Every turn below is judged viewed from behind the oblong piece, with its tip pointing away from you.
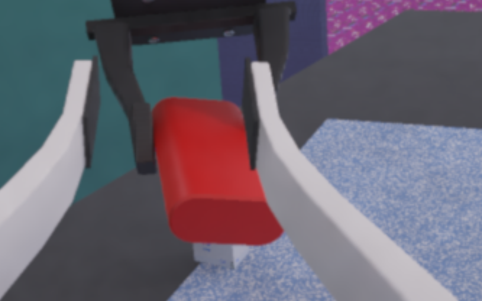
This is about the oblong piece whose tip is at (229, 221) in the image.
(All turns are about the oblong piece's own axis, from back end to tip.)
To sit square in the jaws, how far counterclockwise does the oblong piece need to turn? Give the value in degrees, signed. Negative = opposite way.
-12
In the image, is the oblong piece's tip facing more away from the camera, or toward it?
toward
